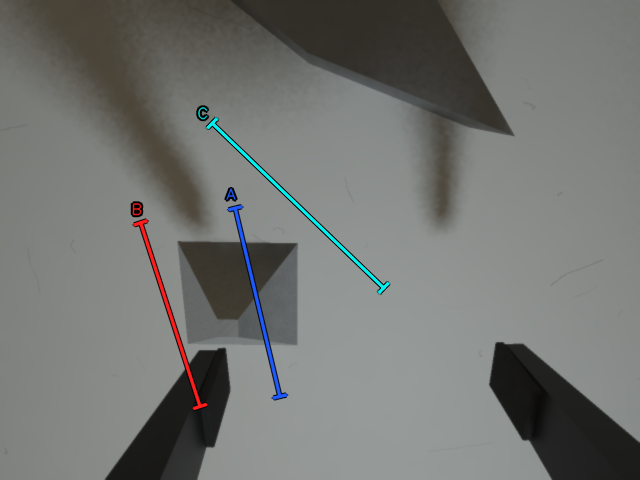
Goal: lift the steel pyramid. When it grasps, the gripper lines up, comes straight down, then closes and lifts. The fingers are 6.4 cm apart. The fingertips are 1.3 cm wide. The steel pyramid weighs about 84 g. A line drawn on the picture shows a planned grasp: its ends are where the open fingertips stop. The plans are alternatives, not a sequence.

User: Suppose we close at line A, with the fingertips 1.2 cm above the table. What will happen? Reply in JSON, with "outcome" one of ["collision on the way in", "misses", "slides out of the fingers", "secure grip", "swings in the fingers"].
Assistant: {"outcome": "slides out of the fingers"}

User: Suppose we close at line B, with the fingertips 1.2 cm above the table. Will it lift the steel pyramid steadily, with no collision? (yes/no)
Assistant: no
